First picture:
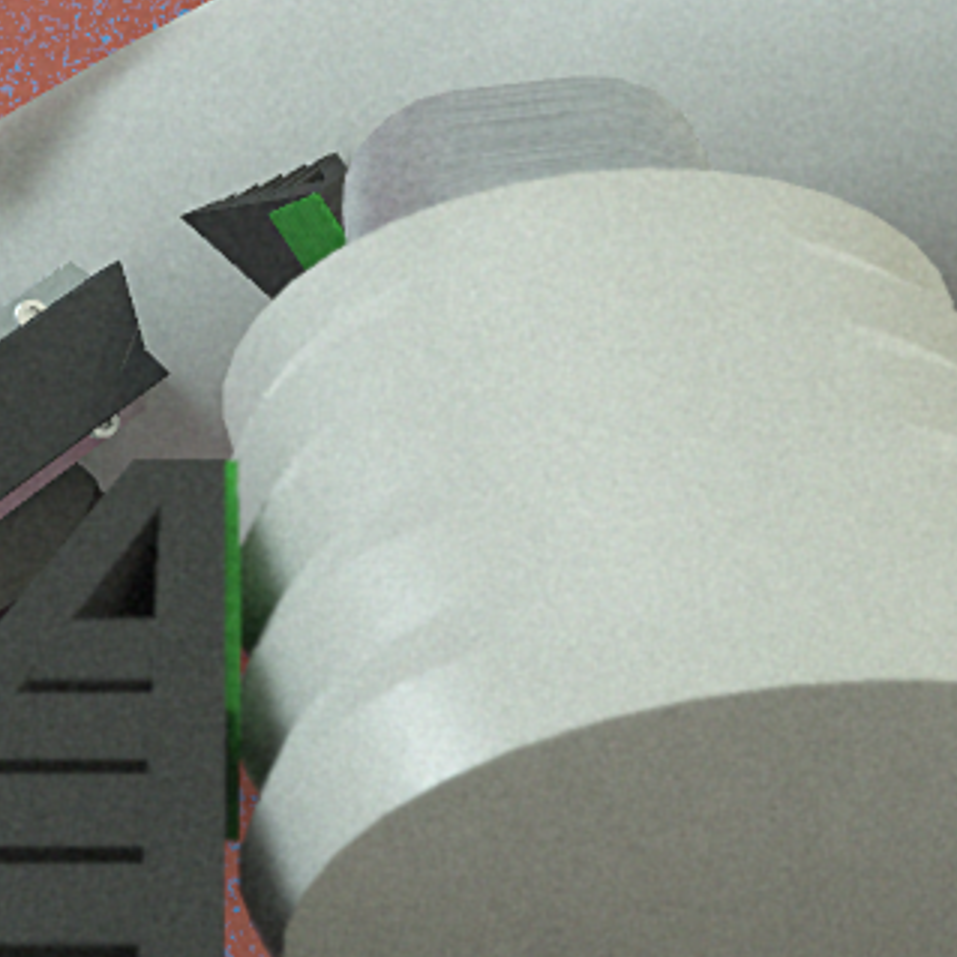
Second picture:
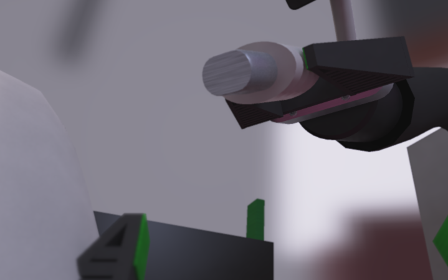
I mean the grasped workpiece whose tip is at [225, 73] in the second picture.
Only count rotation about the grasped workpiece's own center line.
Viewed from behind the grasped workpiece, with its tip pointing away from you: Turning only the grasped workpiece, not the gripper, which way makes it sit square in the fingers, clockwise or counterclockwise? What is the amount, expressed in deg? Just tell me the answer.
clockwise, 7°
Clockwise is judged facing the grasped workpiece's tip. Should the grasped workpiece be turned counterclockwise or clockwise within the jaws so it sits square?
counterclockwise
